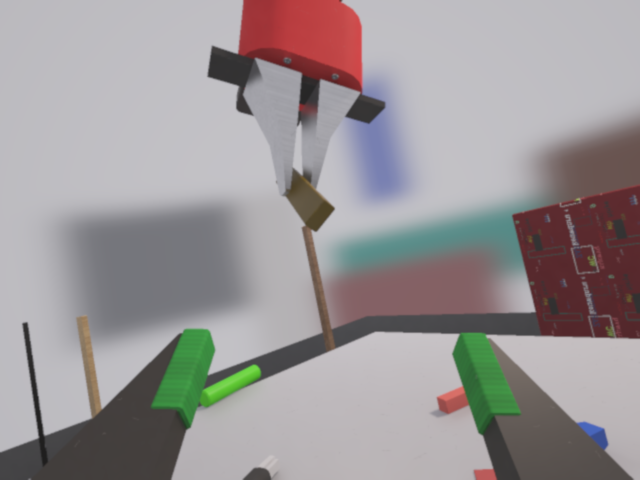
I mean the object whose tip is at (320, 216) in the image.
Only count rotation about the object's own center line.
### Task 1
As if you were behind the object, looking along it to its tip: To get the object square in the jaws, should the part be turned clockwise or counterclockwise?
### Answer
Clockwise
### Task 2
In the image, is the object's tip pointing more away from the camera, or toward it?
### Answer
Toward
